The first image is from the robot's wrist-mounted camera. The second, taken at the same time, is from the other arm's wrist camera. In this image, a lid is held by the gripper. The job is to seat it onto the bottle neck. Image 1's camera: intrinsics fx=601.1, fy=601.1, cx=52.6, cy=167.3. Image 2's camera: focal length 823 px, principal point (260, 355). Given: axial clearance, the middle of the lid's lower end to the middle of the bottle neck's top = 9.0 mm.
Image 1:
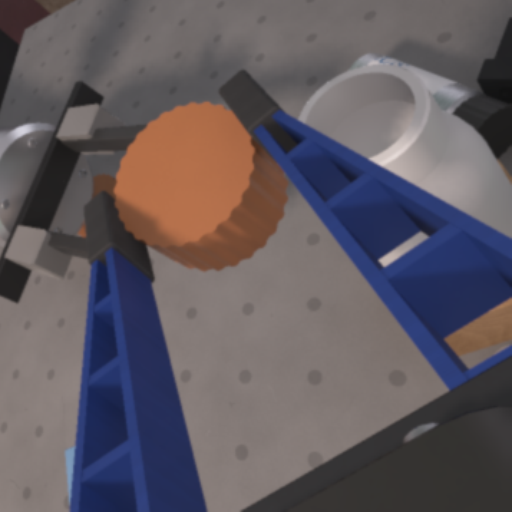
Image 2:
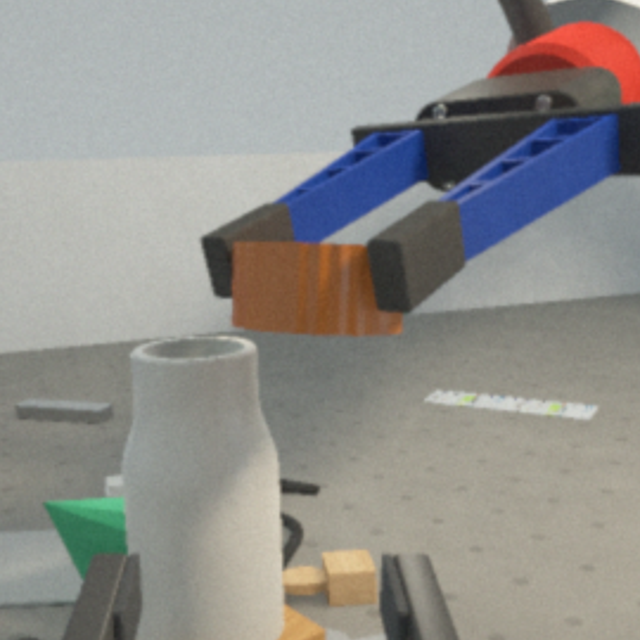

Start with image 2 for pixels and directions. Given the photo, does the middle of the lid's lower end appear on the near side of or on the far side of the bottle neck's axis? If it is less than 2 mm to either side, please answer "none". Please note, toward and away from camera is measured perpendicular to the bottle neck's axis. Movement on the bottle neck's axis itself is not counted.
Near side
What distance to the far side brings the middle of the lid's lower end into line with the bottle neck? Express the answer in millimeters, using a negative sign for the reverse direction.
27.0
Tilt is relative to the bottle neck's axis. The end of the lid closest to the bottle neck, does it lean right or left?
It leans left.
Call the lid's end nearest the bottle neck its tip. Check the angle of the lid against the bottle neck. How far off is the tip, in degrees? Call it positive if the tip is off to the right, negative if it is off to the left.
-4°
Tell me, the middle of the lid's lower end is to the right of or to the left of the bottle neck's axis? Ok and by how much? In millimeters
Right, 31.4 mm
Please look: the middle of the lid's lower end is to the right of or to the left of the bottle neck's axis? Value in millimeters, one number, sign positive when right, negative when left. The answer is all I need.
31.4
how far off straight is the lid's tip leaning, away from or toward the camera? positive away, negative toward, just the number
-6°
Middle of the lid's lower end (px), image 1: (215, 200)
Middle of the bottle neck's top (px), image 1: (356, 116)
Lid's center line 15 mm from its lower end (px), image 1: (188, 179)
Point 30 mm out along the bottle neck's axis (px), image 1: (303, 50)
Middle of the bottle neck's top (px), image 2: (193, 347)
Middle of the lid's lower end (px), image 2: (316, 328)
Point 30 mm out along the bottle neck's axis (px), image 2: (187, 237)
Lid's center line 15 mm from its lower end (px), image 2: (318, 265)
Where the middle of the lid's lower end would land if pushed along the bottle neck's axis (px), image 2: (317, 364)
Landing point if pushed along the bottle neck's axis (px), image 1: (232, 214)
